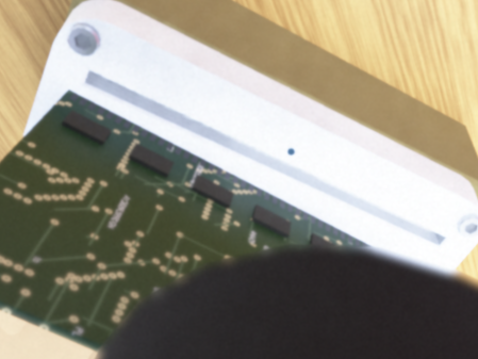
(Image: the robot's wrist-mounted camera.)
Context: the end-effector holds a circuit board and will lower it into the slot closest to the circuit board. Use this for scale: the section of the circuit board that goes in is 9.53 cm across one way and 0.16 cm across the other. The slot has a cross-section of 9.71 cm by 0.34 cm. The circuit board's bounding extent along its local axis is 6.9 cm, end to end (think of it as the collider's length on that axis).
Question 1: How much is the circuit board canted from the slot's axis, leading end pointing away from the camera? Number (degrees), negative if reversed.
6
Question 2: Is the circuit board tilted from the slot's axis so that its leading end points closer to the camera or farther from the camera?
Farther
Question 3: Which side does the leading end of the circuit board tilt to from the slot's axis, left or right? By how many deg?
Right, 5 degrees
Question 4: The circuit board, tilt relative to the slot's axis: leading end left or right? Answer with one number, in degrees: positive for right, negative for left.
5
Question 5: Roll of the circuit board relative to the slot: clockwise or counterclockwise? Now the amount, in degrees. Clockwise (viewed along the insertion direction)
0 degrees
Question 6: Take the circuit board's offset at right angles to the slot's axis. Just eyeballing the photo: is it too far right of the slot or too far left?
It's too far left.
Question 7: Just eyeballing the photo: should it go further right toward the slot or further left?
It should go further right.
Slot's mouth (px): (281, 167)
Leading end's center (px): (265, 193)
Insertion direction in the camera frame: [-0.02, -0.66, 0.75]
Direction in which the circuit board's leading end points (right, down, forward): [0.06, -0.58, 0.81]
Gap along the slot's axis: 0.012 m
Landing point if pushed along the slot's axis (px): (265, 167)
